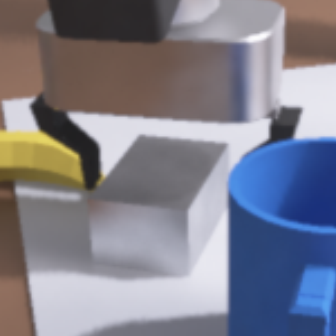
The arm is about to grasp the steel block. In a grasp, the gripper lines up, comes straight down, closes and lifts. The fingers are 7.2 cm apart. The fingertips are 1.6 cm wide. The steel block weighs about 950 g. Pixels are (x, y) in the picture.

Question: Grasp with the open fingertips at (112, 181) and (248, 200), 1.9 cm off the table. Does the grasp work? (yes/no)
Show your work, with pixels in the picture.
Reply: Way in: clear.
The fingers overlap it by 1.6 cm from their tips.
Width at the pads: 4.7 cm
Once gripped, the pads press on it head-on.
Weight: about 950 g
Center of mass: (163, 201), 1.0 cm horizontally from the middle of where it's gripped
The pads can hold that.
Answer: yes
